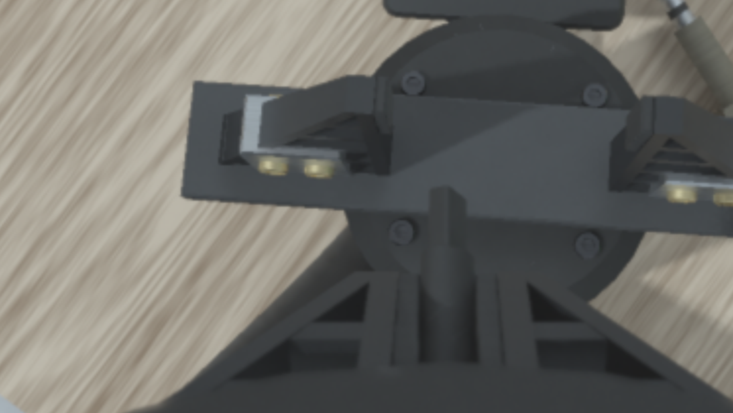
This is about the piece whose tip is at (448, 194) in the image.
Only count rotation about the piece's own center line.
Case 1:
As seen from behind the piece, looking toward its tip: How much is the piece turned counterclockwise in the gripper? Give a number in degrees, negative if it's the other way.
26.7
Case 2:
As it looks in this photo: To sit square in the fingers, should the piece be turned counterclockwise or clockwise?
clockwise
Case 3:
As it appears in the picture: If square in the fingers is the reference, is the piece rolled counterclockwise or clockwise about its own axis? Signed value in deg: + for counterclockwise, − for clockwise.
26.7
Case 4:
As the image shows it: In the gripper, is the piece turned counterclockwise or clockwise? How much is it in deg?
counterclockwise, 26.7°
